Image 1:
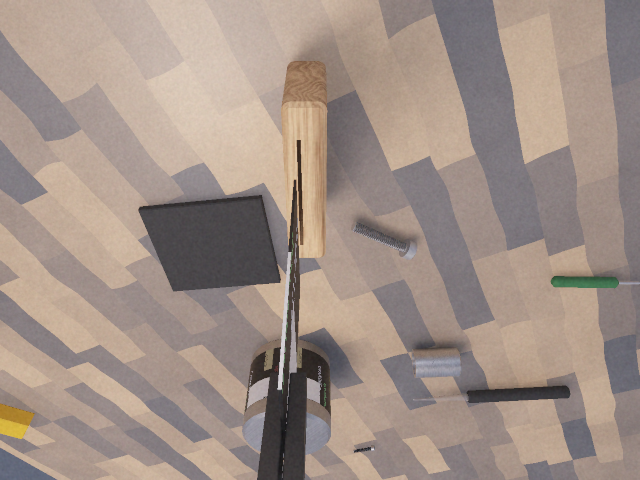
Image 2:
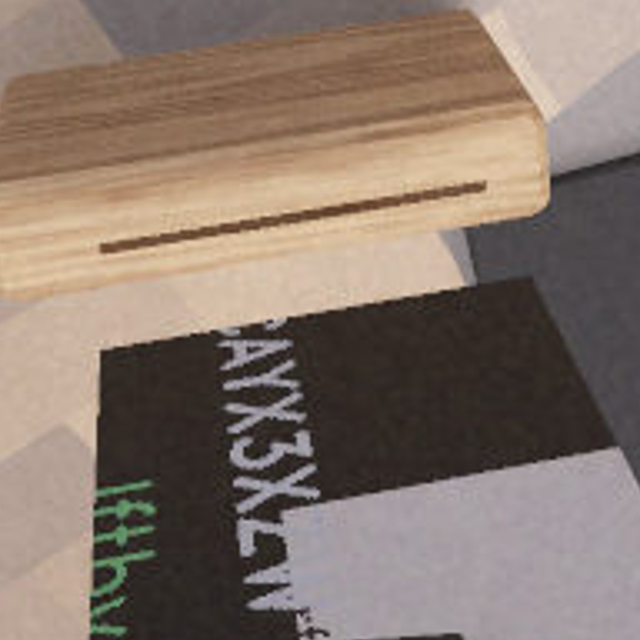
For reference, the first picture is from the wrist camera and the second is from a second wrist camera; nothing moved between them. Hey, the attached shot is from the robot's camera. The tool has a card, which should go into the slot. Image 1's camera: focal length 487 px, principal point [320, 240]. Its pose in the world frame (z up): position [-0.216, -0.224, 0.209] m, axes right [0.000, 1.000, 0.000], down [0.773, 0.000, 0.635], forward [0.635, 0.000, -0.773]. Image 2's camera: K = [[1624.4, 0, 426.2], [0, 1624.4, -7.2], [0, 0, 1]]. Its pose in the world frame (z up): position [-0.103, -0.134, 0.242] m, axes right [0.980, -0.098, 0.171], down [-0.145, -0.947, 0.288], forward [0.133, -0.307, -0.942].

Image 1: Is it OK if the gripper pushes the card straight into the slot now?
Yes. It's lined up and straight, so push it straight in.
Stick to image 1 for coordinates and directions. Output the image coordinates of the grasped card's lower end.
[297, 237]
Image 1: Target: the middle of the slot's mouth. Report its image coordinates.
[300, 196]
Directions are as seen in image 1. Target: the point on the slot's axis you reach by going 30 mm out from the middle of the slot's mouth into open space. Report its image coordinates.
[298, 240]
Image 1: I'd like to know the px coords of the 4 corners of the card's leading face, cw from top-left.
[293, 182], [296, 182], [300, 284], [298, 284]
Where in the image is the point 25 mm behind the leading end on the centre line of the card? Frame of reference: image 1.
[294, 282]
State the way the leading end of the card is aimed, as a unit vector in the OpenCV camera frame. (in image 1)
[0.00, -0.63, 0.77]
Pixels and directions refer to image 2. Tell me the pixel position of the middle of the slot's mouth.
[296, 217]
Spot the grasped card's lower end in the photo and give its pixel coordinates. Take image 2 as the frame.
[319, 314]
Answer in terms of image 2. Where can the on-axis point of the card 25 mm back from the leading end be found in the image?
[344, 422]
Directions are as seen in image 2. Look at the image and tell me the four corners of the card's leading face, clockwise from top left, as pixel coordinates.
[111, 347], [519, 276], [520, 282], [112, 353]
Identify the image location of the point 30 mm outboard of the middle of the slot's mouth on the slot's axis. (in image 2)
[319, 319]
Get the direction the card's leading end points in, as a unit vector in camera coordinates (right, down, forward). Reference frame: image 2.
[-0.17, -0.29, 0.94]
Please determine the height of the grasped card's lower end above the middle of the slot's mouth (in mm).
28
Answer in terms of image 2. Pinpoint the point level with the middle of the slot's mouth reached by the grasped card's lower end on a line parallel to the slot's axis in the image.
[297, 219]
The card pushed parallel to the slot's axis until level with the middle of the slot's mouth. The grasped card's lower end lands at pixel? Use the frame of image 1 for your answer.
[299, 197]
